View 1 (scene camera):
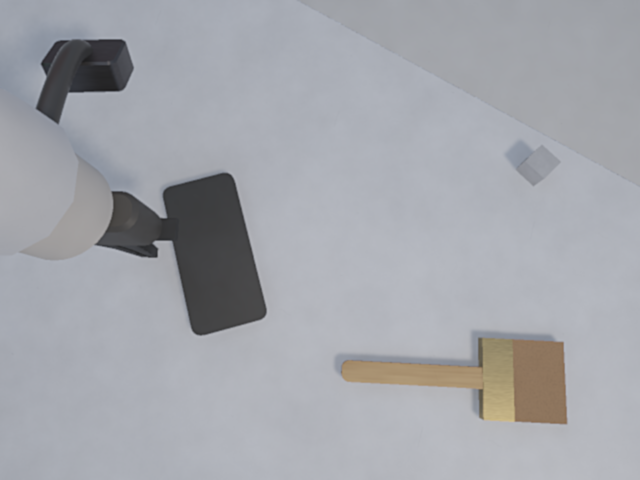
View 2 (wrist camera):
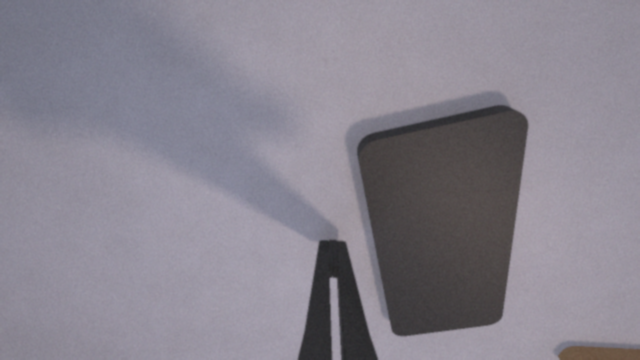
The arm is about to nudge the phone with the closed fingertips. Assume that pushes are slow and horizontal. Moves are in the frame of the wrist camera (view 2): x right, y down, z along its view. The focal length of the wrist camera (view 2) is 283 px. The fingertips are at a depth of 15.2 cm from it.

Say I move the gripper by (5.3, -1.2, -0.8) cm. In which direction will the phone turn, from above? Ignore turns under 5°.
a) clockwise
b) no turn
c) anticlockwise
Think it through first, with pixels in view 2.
The push goes from (332, 245) to (436, 225).
In view 2, it goes mostly right.
The center of mass is at (440, 247).
The push's line passes above the center of mass.
Pushing right, above the center of mass, turns it clockwise.
Answer: a
